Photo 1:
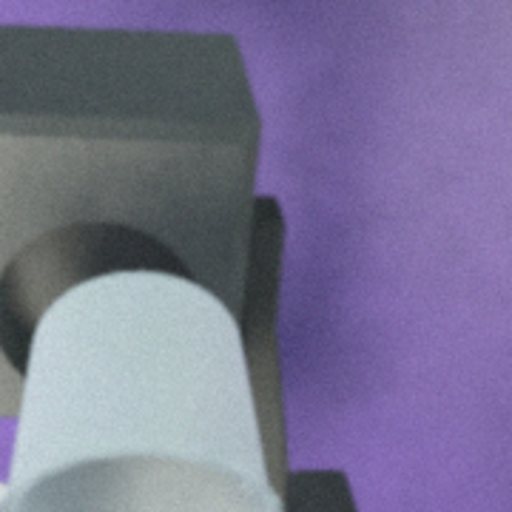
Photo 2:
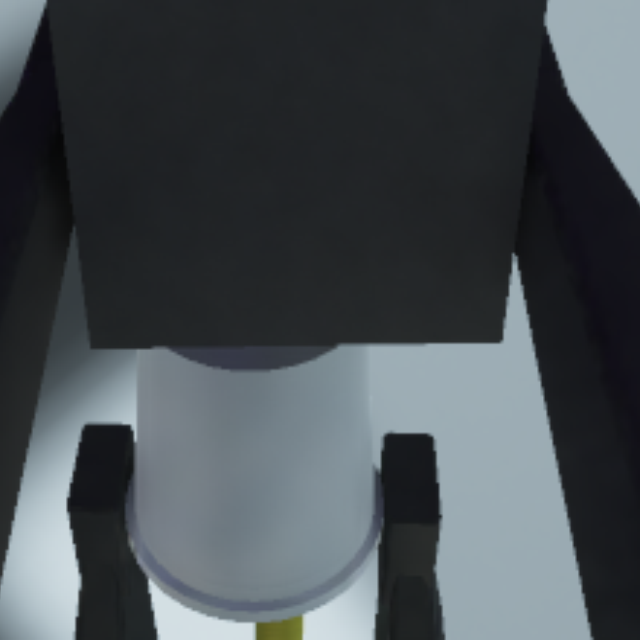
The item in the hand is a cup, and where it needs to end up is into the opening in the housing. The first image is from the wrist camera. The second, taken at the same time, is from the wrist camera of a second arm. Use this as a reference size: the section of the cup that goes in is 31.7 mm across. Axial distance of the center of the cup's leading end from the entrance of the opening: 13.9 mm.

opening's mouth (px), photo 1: (97, 318)
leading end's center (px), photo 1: (137, 356)
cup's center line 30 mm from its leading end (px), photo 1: (138, 504)
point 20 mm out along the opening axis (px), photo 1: (93, 384)
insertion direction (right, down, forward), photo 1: [-0.01, -0.54, 0.84]
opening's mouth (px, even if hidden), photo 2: (301, 219)
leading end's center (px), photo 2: (253, 289)
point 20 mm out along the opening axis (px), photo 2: (300, 328)
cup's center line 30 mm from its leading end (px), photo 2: (254, 460)
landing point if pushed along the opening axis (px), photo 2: (251, 212)
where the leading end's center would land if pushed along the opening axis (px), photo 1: (136, 311)
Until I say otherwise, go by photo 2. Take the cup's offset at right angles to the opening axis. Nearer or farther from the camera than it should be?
farther
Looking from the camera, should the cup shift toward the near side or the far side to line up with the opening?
Near side
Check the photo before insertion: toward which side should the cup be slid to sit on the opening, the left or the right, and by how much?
The right, 6.5 mm
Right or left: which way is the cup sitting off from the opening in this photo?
left
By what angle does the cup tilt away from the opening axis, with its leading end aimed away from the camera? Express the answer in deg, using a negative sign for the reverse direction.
9
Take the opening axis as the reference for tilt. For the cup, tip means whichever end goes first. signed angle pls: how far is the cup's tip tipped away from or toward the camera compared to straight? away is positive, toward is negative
+9°
